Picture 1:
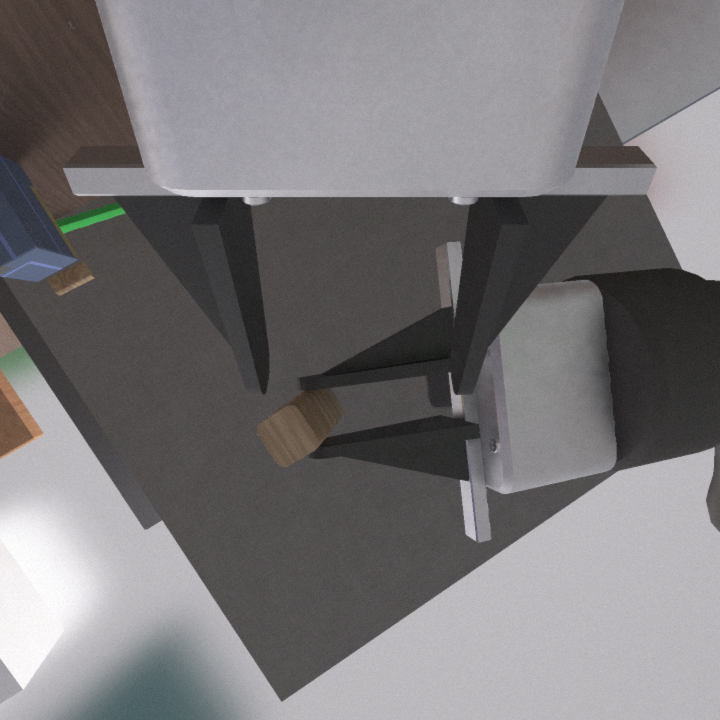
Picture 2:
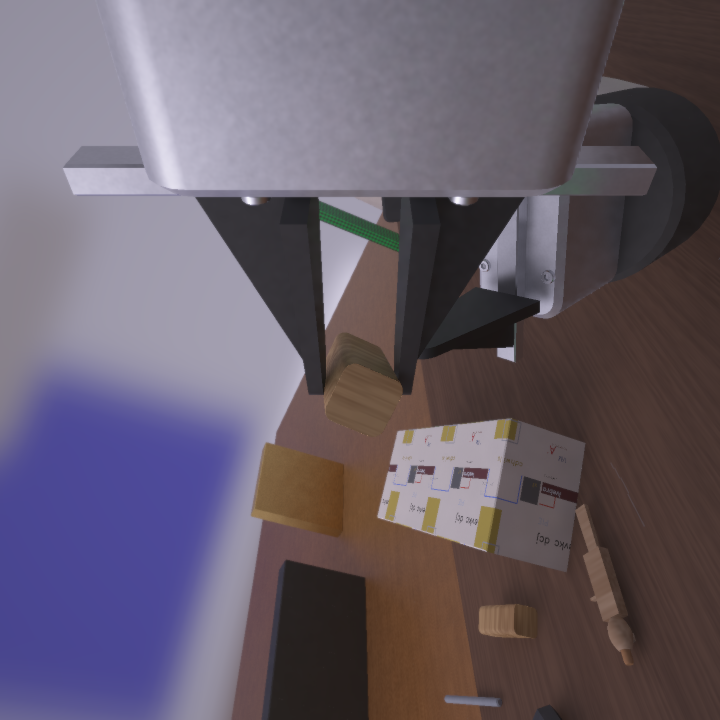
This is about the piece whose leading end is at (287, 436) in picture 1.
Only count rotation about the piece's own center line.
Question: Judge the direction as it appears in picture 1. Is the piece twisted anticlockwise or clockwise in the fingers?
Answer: anticlockwise
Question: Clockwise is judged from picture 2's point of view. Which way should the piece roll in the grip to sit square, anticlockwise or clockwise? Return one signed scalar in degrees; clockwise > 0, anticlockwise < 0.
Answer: -26
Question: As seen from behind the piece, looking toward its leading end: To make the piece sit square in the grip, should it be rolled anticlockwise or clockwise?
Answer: anticlockwise
